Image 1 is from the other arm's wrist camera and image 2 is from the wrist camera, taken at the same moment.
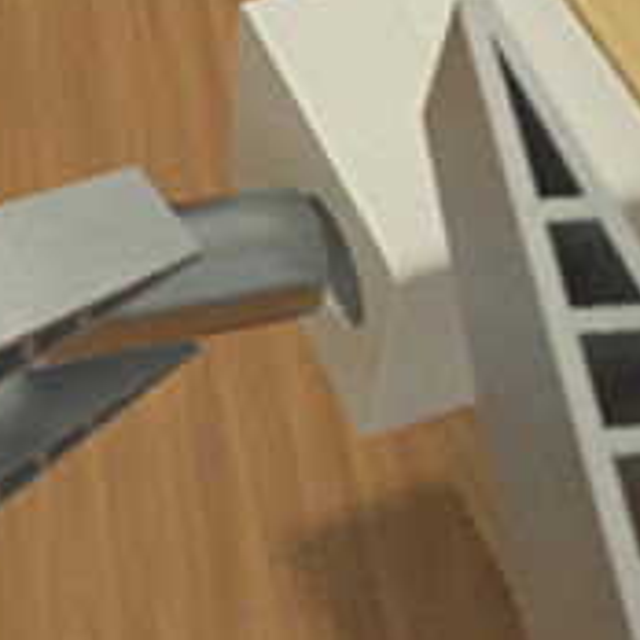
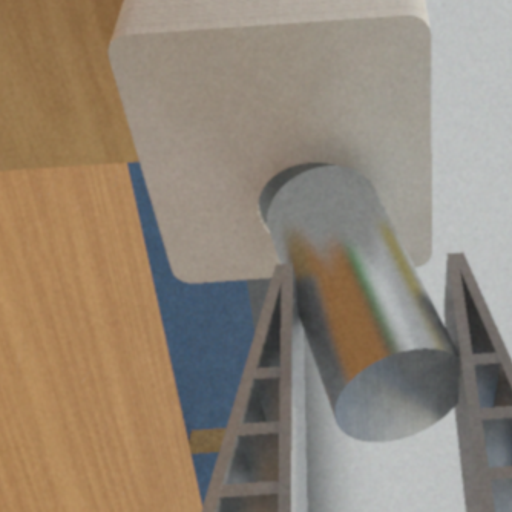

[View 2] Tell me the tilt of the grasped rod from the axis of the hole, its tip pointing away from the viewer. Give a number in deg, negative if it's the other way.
1
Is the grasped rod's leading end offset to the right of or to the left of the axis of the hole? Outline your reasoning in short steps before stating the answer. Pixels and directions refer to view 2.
Tip at (323, 212), hole at (316, 209)
Gap along the axis ≈ 5.1 mm
Pushed straight in, it lands at (322, 194)
Its miss has a component of 6.7 px to the right
Scale that way ≈ 5.42 px/mm
Offset = 6.7 / 5.42 = 1.2 mm
=> right
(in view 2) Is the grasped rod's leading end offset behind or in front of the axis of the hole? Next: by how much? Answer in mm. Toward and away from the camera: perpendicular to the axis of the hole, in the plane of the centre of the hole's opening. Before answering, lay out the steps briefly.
View 2: tip at (323, 212), hole at (316, 209)
View 1: tip at (292, 250), hole at (332, 263)
Let g be the gap along the axis, d the offset away from view 2's camera, and s the offset to the right in view 2
s ≈ 1.2 mm
In view 2 it looks 0.7 mm out along the axis: 0.65 g + 0.76 d = 0.7
In view 1 it looks 5.0 mm out along the axis: 0.96 g - 0.11 d - 0.26 s = 5.0
Solving: g = 5.1 mm, d = -3.5 mm
=> in front, 3.5 mm
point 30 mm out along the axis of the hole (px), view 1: (147, 324)
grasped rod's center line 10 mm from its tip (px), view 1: (234, 261)
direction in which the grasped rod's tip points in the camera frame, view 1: [0.93, -0.12, 0.34]
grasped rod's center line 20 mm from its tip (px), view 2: (355, 287)
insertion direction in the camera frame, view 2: [-0.05, -0.71, 0.71]
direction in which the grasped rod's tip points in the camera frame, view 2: [-0.30, -0.66, 0.68]
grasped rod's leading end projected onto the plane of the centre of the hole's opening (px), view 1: (323, 240)
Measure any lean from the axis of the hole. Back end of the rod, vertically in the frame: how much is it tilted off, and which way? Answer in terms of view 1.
7°, up
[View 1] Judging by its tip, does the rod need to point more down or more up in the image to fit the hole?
up
